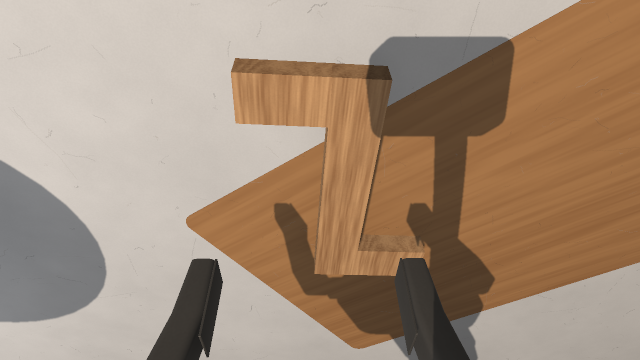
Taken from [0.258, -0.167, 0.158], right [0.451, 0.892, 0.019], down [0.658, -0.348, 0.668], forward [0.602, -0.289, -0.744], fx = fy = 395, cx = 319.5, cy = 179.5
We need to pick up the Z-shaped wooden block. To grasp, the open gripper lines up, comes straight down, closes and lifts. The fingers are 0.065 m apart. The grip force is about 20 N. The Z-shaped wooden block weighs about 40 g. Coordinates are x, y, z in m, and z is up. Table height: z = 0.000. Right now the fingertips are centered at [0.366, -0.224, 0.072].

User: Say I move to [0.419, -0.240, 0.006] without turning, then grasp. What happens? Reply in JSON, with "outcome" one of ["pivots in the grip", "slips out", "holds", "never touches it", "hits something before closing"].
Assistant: {"outcome": "holds"}
